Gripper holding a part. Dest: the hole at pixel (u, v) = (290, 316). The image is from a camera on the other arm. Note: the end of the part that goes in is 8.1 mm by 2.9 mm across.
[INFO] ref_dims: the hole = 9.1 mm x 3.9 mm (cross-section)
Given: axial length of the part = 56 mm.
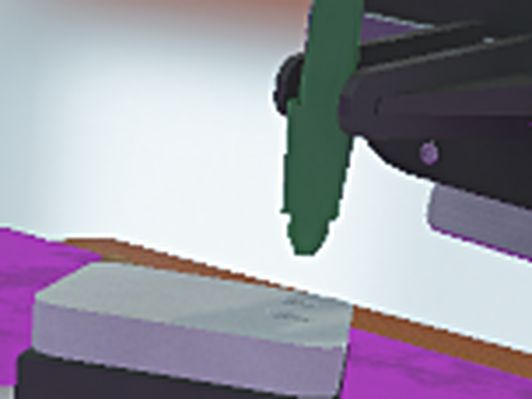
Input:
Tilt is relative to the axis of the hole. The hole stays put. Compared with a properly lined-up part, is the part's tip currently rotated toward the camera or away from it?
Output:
The tip is rotated 8.6° away from the camera.
